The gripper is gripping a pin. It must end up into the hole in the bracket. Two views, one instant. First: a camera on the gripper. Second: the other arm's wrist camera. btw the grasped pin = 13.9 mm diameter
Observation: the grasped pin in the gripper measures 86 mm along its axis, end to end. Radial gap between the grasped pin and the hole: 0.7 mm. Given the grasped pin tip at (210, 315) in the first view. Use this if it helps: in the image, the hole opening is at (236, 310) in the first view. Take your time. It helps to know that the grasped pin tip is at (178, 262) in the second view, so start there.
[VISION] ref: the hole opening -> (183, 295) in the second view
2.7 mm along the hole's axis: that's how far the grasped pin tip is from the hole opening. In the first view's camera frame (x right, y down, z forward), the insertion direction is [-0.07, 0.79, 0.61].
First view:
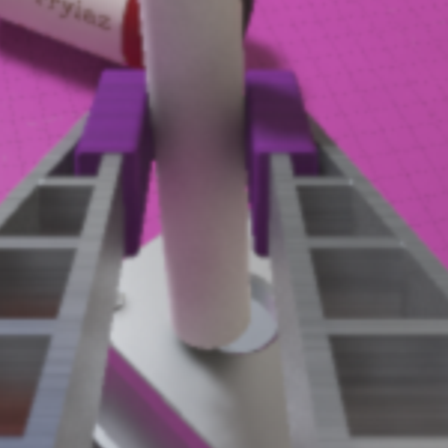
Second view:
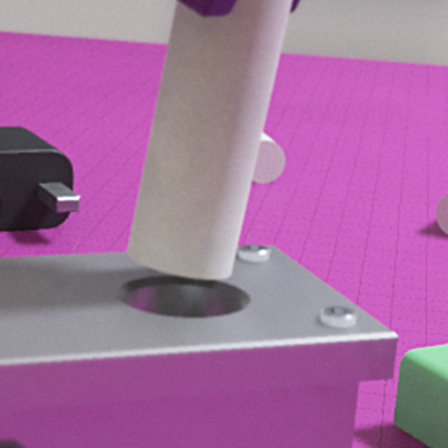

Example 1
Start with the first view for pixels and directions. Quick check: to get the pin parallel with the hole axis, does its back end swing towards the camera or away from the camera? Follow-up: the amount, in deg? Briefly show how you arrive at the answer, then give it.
If it were straight, the pin would be seen about 35° from end-on
It's seen about 41° from end-on
Its back end leans 41 - 35 = 6° away from the camera, so its lower end points towards the camera
Answer: Towards, 6°
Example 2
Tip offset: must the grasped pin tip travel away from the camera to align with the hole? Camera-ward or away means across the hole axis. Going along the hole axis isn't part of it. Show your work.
The first view: lower end at (210, 315), hole at (236, 310)
The second view: lower end at (178, 262), hole at (183, 295)
Let g be the gap along the axis, d the offset away from the first view's camera, and s the offset to the right in the first view
s ≈ -4.3 mm
In the first view it looks -1.5 mm out along the axis: 0.58 g + 0.82 d + 0.02 s = -1.5
In the second view it looks 4.3 mm out along the axis: 0.95 g - 0.16 d - 0.26 s = 4.3
Solving: g = 2.7 mm, d = -3.7 mm
Answer: Yes
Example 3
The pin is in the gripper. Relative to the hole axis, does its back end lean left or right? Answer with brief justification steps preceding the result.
Lower end at (210, 315)
50 mm back along its center line: (195, 76)
If it were straight, that would be at (236, 101)
The difference has a component of 45.1 px left
At about 7.08 px/mm, that's 45.1 / 7.08 = 6.4 mm
Its back end leans asin(6.4 / 50) = 7° that way, so its lower end points right
Answer: Left
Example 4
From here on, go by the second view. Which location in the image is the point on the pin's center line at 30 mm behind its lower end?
(227, 30)
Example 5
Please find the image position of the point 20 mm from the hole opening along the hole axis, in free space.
(192, 139)
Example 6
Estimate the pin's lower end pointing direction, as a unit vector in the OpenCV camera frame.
[-0.20, 0.93, 0.31]
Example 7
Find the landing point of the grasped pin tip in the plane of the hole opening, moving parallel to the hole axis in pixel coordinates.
(177, 282)
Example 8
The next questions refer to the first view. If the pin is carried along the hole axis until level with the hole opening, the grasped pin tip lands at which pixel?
(209, 324)
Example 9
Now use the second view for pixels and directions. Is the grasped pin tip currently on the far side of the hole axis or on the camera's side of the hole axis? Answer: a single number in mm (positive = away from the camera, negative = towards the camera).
5.6
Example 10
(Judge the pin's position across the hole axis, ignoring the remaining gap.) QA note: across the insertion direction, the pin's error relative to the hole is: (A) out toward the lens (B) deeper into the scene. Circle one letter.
B
